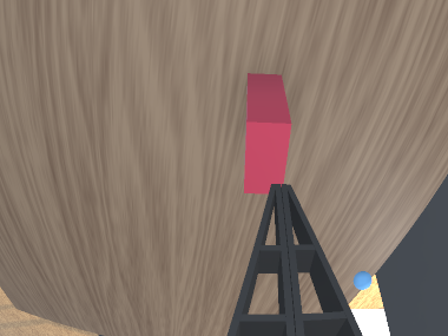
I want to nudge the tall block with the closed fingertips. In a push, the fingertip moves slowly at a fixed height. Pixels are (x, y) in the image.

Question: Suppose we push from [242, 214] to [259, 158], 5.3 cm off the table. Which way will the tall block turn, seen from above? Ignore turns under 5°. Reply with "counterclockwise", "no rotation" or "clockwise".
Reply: no rotation
